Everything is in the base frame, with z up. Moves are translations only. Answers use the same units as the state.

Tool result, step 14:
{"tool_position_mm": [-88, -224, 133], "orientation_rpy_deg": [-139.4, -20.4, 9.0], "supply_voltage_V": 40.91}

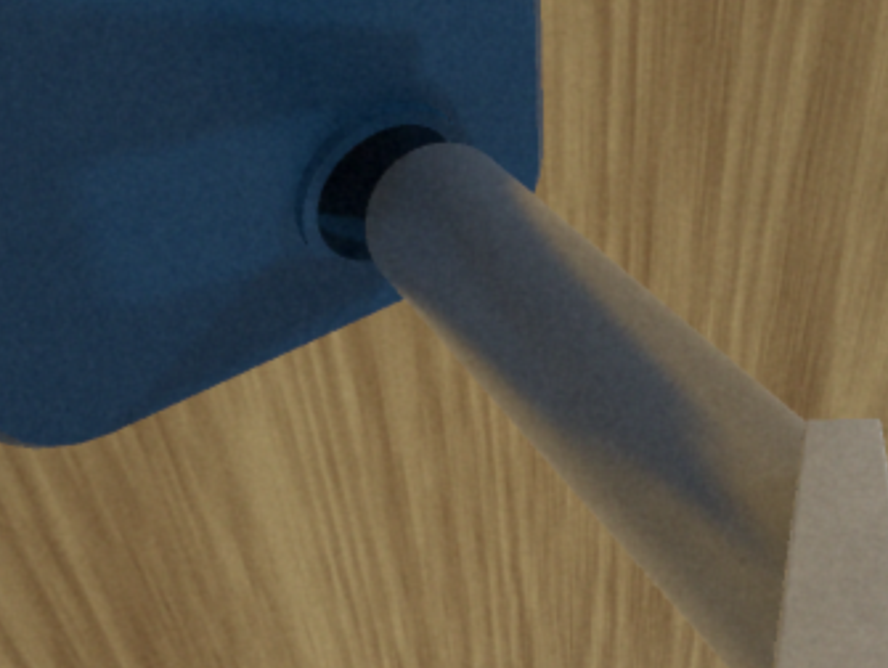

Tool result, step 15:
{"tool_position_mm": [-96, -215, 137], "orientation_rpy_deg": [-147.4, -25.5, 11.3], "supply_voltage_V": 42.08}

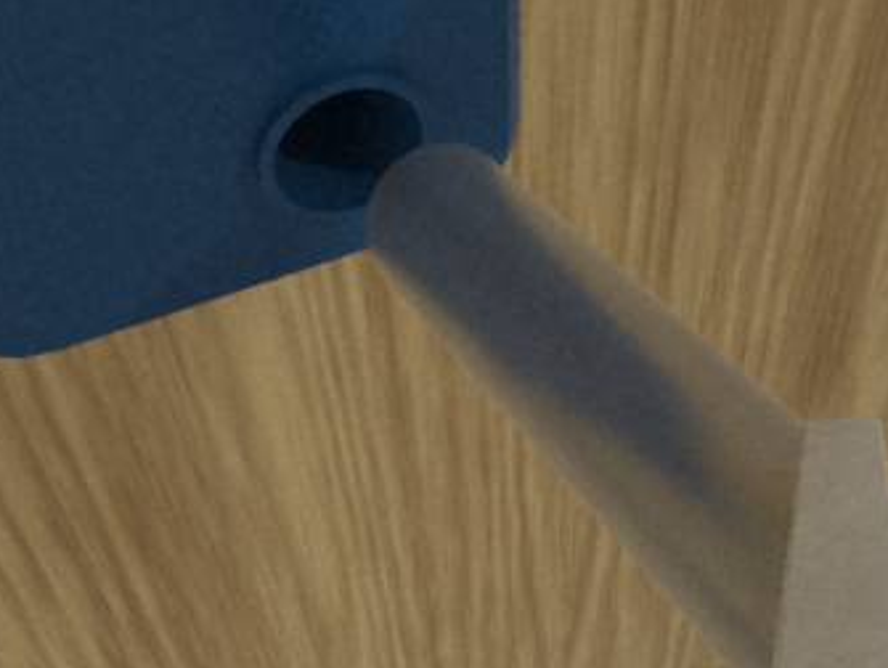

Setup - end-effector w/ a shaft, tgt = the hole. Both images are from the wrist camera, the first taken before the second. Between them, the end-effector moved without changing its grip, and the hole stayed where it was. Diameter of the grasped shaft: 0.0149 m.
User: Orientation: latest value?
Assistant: [-147.4, -25.5, 11.3]
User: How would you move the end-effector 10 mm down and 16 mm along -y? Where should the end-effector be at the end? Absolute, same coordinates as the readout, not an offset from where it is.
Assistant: [-96, -231, 127]
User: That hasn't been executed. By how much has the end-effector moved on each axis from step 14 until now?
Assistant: [-8, 9, 4]
